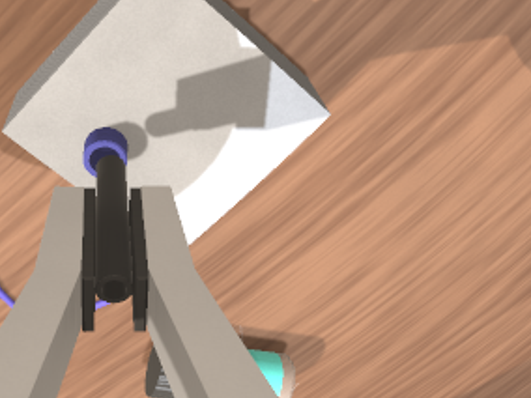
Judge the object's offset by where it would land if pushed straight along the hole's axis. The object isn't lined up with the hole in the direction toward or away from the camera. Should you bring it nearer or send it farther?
Farther

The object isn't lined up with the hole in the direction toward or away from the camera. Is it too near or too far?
Too near

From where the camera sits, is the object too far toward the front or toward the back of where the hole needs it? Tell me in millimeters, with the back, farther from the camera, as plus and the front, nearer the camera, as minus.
-3.1 mm

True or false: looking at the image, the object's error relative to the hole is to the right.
True

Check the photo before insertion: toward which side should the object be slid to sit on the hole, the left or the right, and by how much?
The left, 1.7 mm

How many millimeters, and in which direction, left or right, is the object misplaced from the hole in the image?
1.7 mm, right

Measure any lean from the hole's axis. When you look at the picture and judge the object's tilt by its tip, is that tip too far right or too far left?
The tip is too far left.
